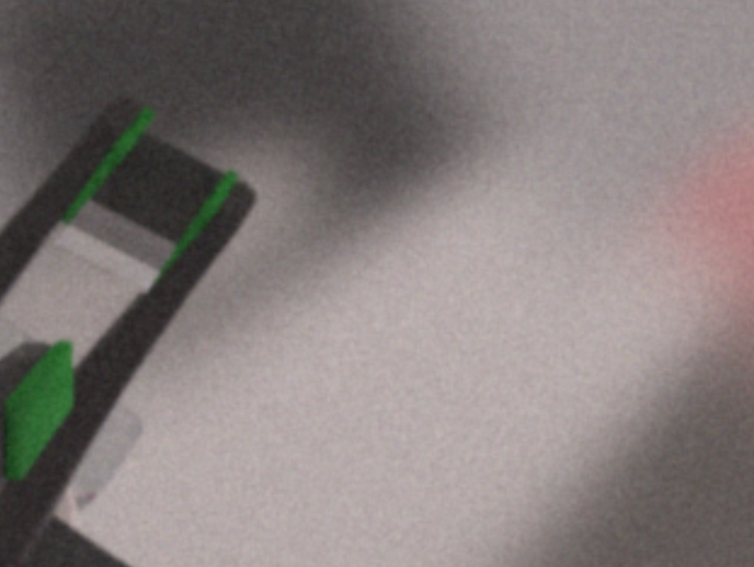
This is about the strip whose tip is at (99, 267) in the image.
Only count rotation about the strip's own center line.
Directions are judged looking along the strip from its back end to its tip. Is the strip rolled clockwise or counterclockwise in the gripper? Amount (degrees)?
clockwise, 12.7 degrees
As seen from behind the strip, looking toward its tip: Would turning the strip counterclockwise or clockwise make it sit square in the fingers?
counterclockwise
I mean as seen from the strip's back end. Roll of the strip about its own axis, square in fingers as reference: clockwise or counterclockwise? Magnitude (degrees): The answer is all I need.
clockwise, 12.7 degrees
